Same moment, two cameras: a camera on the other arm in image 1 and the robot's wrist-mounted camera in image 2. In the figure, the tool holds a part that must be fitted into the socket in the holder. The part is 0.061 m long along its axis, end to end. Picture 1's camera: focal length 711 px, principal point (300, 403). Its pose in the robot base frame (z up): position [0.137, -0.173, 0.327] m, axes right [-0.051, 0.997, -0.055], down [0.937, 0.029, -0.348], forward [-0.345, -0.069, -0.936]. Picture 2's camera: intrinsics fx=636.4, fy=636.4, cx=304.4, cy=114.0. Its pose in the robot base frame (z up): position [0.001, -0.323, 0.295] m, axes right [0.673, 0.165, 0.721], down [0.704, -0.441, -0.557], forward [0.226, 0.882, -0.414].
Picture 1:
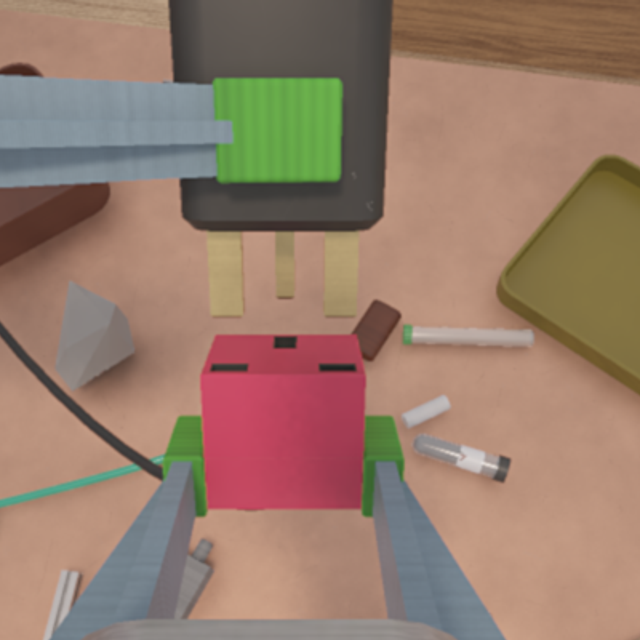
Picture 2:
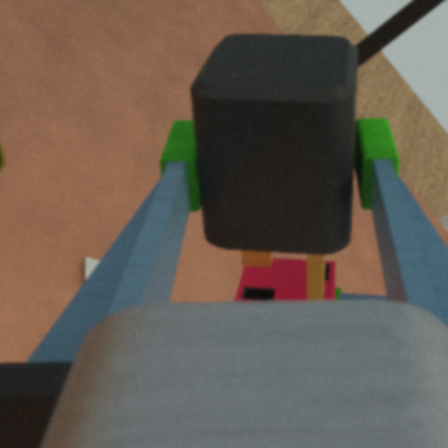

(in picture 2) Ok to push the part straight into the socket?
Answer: Yes. It's lined up and straight, so slide it straight in.
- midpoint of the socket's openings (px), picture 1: (284, 352)
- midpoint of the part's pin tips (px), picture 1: (284, 303)
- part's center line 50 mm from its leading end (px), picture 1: (282, 35)
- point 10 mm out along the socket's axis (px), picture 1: (284, 307)
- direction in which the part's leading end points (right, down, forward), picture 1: [0.00, 0.92, 0.38]
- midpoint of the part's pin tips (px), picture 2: (284, 264)
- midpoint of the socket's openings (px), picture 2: (284, 295)
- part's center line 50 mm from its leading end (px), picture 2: (280, 101)
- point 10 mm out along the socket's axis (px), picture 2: (283, 267)
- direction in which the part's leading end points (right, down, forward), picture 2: [0.01, 0.89, 0.45]
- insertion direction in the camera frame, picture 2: [0.00, 0.89, 0.45]
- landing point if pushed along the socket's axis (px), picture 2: (285, 295)
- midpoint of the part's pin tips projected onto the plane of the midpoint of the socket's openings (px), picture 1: (285, 352)
